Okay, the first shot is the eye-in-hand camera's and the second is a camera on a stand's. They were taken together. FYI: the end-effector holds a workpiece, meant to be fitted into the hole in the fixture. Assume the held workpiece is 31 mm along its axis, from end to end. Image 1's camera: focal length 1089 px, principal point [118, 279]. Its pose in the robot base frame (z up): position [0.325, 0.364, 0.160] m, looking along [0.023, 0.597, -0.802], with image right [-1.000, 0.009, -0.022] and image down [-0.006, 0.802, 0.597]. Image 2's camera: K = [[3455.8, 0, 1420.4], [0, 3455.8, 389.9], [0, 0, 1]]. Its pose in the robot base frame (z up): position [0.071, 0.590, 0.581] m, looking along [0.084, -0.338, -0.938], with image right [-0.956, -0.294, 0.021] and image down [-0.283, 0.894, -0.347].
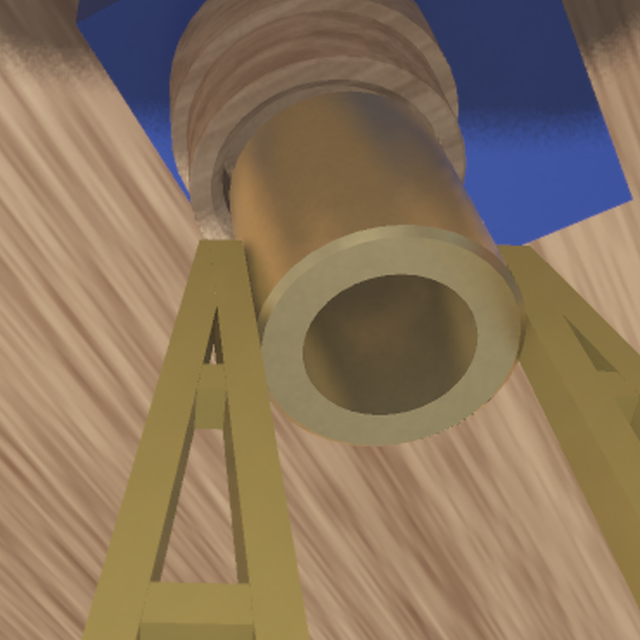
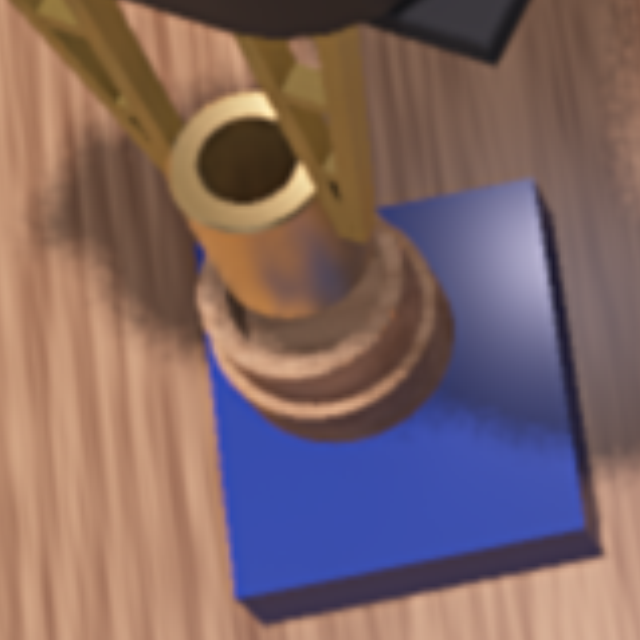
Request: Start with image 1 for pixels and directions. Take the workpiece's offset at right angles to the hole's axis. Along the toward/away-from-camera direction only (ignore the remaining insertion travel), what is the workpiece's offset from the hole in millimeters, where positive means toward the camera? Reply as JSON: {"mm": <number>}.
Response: {"mm": 3.1}

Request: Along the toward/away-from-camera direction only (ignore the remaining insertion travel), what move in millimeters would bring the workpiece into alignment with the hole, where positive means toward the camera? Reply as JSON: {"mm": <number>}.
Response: {"mm": -3.1}

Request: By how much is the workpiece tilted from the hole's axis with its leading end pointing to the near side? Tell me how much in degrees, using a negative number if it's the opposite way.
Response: -4

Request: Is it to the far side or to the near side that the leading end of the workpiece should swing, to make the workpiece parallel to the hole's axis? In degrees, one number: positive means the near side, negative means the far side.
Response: 4

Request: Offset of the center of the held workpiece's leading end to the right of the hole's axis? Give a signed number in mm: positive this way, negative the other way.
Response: 1.0

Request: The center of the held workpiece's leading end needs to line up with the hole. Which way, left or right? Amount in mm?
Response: Left, 1.0 mm

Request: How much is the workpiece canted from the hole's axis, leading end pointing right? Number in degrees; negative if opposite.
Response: -2

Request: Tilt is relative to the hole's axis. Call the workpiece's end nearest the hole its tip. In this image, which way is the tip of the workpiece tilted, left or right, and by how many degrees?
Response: Left, 2 degrees
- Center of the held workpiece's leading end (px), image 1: [337, 192]
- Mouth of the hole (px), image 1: [326, 184]
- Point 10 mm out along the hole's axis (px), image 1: [337, 229]
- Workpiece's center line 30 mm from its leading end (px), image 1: [387, 342]
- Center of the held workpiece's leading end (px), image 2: [296, 248]
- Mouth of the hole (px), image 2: [300, 281]
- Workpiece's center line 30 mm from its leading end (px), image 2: [249, 162]
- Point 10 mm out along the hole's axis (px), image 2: [283, 259]
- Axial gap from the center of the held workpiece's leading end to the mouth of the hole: 7.1 mm
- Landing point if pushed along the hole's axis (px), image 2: [308, 264]
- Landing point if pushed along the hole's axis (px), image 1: [329, 161]
